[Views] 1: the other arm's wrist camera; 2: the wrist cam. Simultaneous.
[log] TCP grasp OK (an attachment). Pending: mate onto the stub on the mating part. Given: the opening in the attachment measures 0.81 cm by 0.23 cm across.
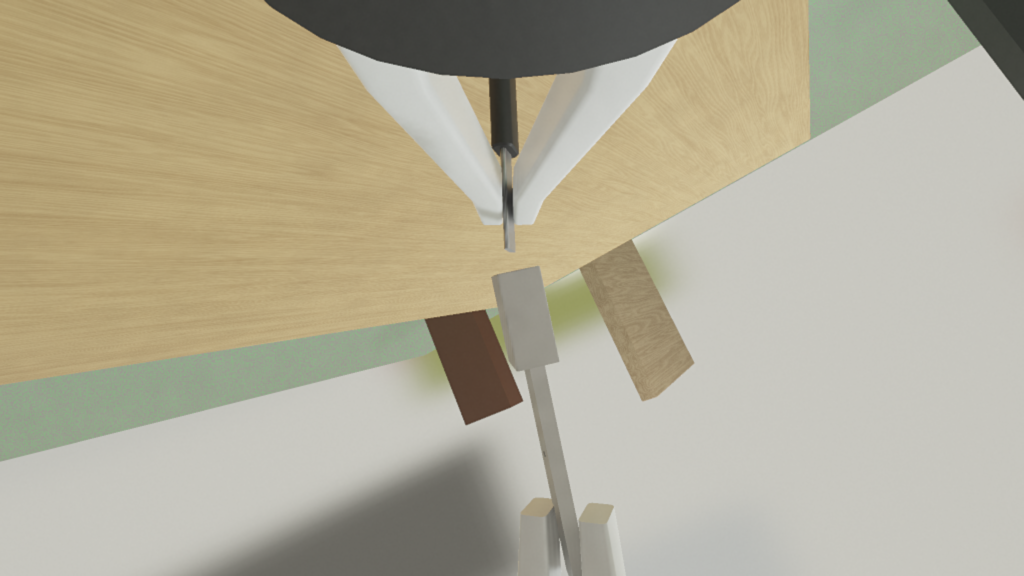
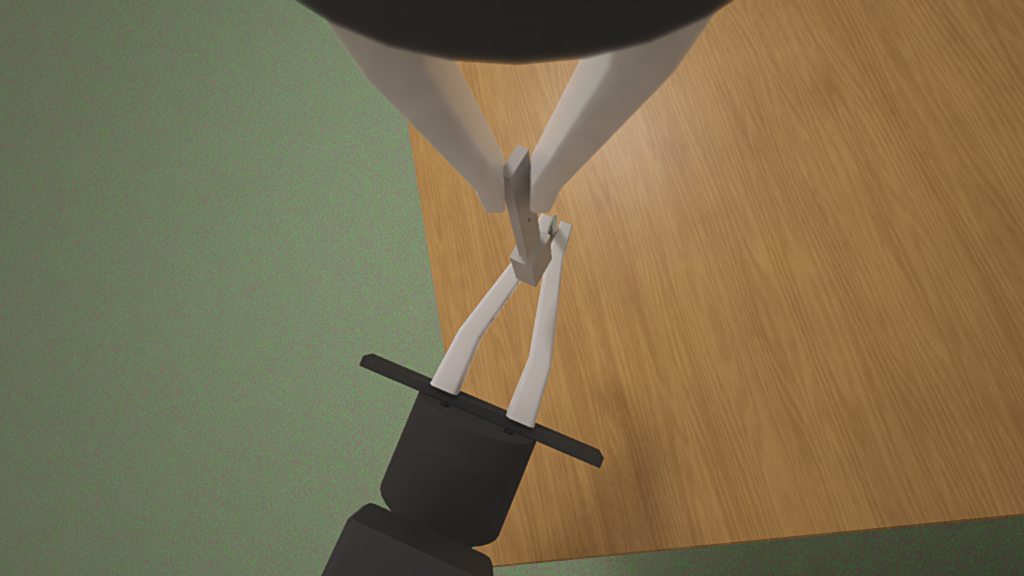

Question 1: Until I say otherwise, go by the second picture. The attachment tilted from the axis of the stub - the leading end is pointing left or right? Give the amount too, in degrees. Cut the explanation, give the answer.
Right, 8°

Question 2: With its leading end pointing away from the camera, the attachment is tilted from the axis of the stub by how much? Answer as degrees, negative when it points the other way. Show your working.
Leading end at (533, 268)
50 mm back along its center line: (523, 215)
If it were straight, that would be at (538, 238)
The difference has a component of 20.5 px away from the camera
At about 2.7 px/mm, that's 20.5 / 2.7 = 7.6 mm
Its back end leans asin(7.6 / 50) = 9° that way, so its leading end points towards the camera
=> -9

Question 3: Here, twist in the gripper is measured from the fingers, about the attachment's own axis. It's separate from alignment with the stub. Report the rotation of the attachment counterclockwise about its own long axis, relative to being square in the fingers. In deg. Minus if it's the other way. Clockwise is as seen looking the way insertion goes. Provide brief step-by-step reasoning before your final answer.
Across its leading end, its midline runs from (523, 263) to (544, 272)
Square in the fingers, that would run from (522, 268) to (545, 267)
So it's rolled about 29° clockwise
=> -29

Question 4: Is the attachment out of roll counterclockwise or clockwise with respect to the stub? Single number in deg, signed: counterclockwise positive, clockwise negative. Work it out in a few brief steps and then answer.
Across its leading end, its midline runs from (523, 263) to (544, 272)
Matched to the stub, that would run from (522, 267) to (545, 268)
So it's rolled about 23° clockwise
=> -23

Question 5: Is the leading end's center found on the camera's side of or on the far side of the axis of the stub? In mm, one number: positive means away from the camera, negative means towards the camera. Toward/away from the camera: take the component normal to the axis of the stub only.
-27.0

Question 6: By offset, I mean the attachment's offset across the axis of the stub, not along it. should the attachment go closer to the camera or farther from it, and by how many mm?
farther from the camera, 27.0 mm
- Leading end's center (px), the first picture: (513, 271)
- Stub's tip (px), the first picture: (510, 250)
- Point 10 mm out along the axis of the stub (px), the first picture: (511, 281)
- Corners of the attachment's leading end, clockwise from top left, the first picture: (490, 276), (496, 274), (540, 265), (528, 268)
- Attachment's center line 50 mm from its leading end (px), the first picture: (553, 460)
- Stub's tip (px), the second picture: (554, 222)
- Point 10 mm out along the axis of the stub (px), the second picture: (556, 215)
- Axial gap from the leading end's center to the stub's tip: 10.6 mm
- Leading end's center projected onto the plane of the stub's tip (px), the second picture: (533, 272)
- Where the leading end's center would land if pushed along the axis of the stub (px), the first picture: (511, 230)

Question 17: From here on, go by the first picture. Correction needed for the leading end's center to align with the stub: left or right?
Left

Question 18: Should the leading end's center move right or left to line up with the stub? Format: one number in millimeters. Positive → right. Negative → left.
-0.8

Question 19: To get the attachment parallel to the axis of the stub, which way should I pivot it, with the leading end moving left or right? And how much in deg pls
Right, 9°

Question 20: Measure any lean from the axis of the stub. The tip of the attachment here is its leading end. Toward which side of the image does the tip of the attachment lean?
Left
